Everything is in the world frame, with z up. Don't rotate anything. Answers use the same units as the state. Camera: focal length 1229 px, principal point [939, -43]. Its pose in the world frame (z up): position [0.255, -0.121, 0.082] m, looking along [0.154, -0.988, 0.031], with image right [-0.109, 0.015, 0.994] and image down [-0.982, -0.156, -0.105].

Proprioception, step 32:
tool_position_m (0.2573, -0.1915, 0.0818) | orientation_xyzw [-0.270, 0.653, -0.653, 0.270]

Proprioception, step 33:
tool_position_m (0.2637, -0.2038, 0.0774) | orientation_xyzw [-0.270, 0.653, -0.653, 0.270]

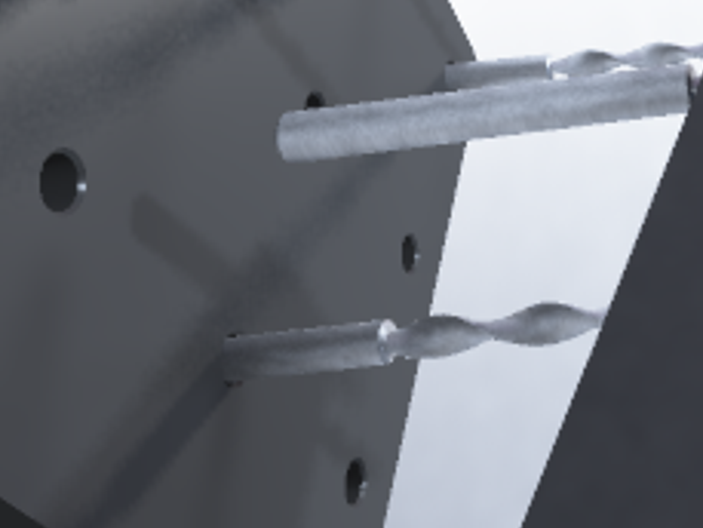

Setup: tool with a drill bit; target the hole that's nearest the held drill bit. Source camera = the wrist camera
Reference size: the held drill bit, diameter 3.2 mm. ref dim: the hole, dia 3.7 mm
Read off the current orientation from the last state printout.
[-0.270, 0.653, -0.653, 0.270]
